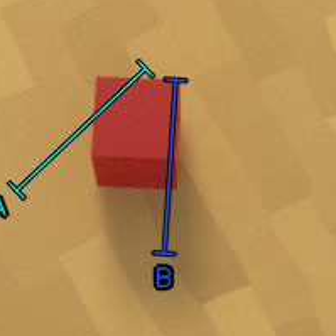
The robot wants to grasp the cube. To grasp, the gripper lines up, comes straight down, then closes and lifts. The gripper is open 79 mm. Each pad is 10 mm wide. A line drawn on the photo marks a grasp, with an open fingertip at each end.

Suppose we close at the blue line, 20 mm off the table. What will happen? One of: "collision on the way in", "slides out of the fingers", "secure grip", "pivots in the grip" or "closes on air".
secure grip
